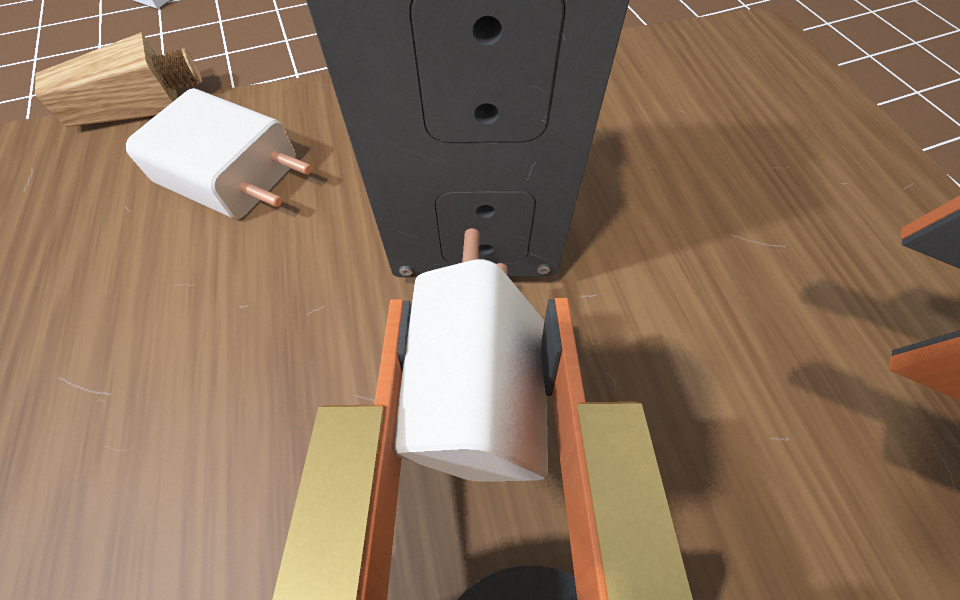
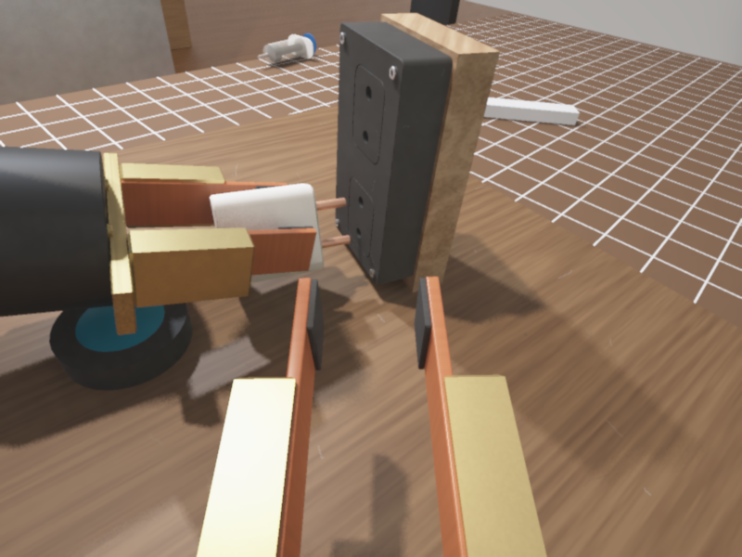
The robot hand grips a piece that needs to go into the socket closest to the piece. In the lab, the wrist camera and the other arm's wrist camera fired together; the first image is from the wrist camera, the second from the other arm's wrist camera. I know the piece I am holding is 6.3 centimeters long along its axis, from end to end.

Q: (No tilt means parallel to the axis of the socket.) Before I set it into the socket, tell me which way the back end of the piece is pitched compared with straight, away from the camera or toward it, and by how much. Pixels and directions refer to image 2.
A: Away from the camera by 3°
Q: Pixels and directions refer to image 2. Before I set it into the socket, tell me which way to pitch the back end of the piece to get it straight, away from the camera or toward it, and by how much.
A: Toward the camera by 3°
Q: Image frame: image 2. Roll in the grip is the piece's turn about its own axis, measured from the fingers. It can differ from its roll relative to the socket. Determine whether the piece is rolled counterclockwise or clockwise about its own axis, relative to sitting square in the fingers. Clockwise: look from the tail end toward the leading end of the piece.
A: Counterclockwise
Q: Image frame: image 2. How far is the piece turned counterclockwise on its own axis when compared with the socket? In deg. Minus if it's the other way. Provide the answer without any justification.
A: 27
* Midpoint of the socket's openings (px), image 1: [485, 231]
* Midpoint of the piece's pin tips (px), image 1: [487, 249]
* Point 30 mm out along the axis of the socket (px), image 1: [486, 317]
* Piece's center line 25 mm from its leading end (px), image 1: [483, 323]
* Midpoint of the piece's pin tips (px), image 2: [347, 220]
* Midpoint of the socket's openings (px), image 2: [359, 217]
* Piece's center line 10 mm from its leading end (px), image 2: [328, 223]
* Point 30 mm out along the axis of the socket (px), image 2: [304, 229]
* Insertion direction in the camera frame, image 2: [0.90, -0.23, 0.36]
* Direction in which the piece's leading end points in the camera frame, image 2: [0.93, -0.20, 0.33]
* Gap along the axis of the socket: 7.0 mm
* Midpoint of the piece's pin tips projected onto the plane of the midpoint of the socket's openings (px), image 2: [360, 218]
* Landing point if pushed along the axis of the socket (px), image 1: [486, 231]
